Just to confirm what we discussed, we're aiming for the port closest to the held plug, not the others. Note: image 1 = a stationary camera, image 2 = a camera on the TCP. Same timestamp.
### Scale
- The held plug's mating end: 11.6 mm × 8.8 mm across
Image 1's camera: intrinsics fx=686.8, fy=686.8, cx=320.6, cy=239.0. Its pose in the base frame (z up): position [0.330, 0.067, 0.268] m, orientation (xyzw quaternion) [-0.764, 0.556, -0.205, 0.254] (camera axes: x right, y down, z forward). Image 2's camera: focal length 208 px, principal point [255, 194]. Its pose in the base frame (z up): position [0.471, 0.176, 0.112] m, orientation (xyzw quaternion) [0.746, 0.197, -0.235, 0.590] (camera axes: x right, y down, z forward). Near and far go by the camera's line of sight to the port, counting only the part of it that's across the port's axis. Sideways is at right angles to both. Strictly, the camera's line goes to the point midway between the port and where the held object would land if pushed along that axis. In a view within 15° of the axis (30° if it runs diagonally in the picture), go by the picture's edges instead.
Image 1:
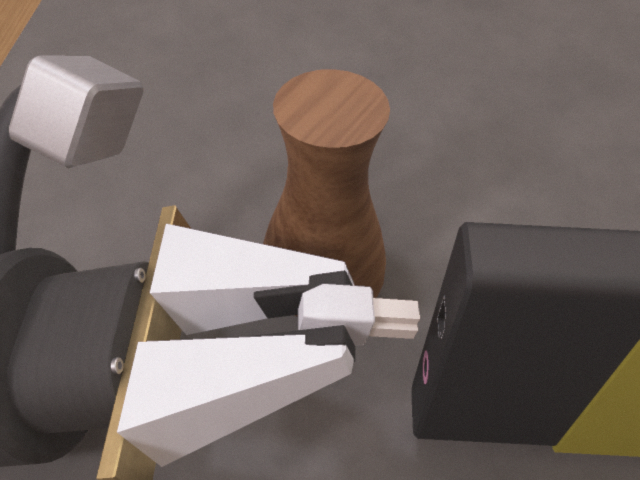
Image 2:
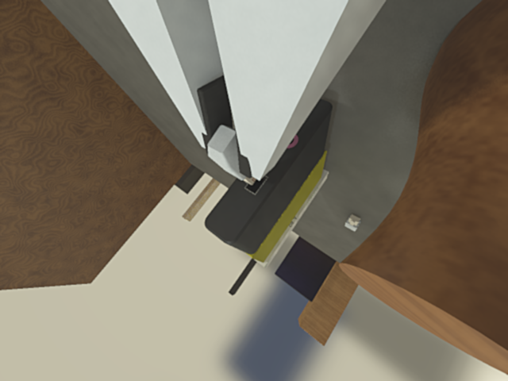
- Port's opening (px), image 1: [441, 317]
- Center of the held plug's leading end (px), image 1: [414, 319]
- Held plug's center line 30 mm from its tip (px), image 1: [321, 313]
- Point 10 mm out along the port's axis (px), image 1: [410, 315]
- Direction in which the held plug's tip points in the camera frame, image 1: [0.98, 0.08, 0.16]
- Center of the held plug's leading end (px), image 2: [253, 173]
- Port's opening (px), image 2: [256, 182]
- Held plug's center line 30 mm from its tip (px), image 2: [228, 146]
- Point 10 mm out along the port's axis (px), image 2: [252, 174]
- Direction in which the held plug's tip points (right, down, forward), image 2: [0.33, 0.29, 0.90]
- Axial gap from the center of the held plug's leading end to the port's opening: 9 mm
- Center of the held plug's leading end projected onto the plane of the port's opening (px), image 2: [256, 180]
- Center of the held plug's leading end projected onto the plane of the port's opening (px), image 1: [441, 321]
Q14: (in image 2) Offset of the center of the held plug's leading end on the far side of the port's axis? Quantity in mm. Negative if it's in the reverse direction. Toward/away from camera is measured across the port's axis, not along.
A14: 1
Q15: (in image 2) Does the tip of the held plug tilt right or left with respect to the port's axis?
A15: Right
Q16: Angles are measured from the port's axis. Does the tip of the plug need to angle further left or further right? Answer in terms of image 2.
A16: Further left
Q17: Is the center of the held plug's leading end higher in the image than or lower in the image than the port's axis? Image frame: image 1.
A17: Lower
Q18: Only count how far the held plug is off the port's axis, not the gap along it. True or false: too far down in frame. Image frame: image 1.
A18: True
